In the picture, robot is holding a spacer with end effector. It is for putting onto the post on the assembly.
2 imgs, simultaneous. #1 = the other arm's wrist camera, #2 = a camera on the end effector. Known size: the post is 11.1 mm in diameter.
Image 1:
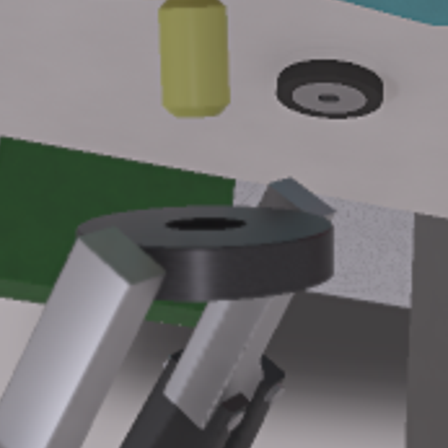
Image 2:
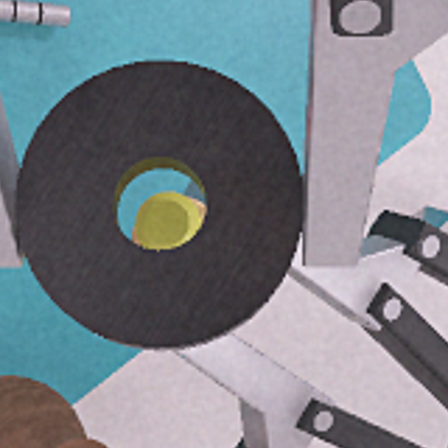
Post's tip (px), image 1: (196, 115)
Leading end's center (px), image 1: (205, 224)
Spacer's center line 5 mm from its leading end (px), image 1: (206, 254)
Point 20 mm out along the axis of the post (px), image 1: (201, 236)
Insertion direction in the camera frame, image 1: [-0.04, -1.00, -0.07]
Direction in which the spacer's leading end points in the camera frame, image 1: [-0.01, -1.00, -0.04]
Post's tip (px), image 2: (167, 222)
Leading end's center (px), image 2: (162, 213)
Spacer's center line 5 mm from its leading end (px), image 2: (160, 206)
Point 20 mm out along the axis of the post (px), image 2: (154, 199)
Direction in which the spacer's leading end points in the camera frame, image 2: [0.01, 0.03, 1.00]
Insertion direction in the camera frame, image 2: [0.06, 0.03, 1.00]
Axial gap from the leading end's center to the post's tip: 17.6 mm
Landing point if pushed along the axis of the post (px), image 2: (172, 232)
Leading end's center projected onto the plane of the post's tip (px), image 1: (201, 116)
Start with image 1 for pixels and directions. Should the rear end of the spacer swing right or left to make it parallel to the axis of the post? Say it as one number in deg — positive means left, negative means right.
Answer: -1.4
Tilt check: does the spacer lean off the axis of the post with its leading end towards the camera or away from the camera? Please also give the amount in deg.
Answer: Away, 2.0°
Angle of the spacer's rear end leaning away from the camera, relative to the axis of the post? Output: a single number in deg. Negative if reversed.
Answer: -2.0
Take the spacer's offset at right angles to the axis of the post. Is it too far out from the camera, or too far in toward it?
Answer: Too far in toward the camera, 1.7 mm.
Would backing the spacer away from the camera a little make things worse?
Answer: No
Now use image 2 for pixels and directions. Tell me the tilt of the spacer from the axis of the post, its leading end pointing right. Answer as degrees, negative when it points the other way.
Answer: -2.5
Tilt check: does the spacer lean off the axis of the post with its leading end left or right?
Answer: Left
